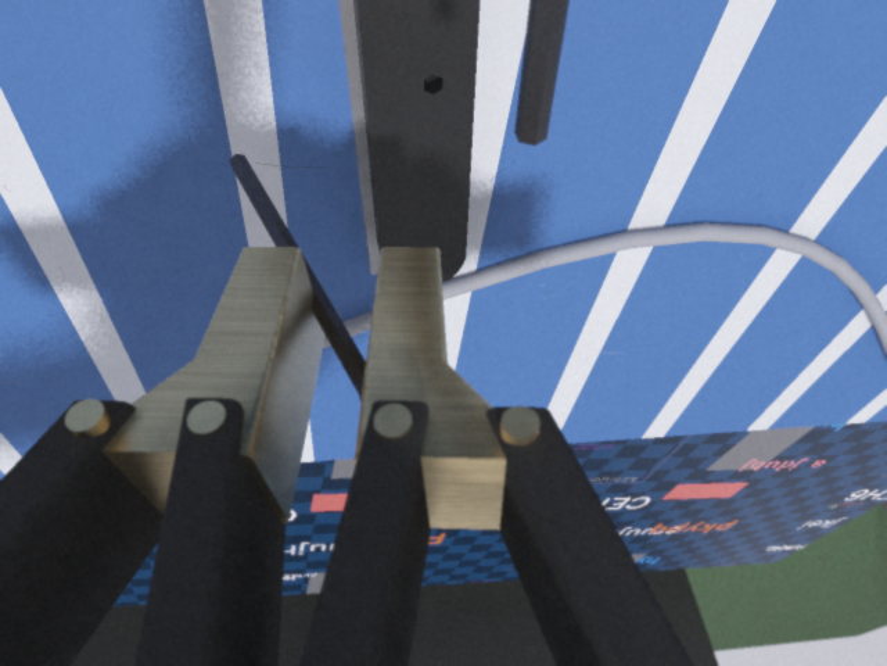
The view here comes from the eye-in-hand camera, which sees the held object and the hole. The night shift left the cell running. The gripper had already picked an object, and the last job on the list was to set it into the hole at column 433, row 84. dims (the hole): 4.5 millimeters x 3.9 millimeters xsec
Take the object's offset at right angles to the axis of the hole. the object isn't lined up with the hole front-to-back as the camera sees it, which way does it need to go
forward, toward the camera
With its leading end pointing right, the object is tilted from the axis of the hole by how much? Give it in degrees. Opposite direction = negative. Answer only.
-18
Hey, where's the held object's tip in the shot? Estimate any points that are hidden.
(237, 160)
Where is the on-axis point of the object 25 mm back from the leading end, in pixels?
(282, 238)
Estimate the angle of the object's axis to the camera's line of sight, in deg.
38
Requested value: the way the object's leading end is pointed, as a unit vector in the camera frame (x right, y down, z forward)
[-0.49, -0.70, 0.52]
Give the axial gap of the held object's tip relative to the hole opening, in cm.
0.35
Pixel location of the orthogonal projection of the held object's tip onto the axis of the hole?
(436, 94)
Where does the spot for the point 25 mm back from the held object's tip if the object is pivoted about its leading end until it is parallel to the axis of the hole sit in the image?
(239, 248)
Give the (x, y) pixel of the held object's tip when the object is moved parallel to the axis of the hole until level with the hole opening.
(237, 149)
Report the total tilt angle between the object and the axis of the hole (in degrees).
18
